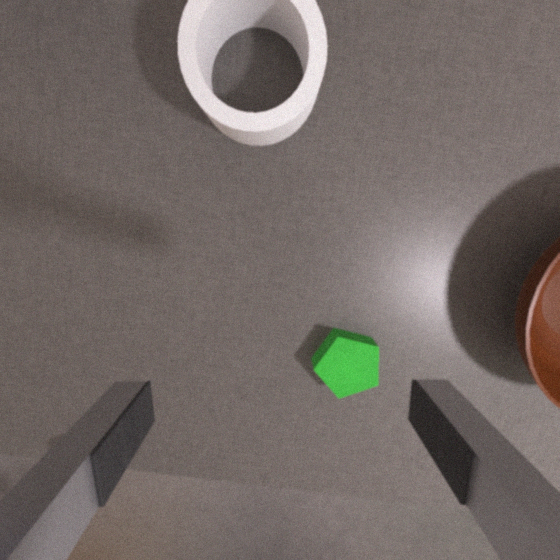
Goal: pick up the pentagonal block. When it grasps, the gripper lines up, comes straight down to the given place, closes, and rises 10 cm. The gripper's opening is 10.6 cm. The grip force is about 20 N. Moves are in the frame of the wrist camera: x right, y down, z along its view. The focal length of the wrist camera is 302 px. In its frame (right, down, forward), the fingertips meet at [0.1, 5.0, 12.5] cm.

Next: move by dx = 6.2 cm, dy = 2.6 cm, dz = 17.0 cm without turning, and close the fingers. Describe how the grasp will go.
It's held firmly, and lifts cleanly.
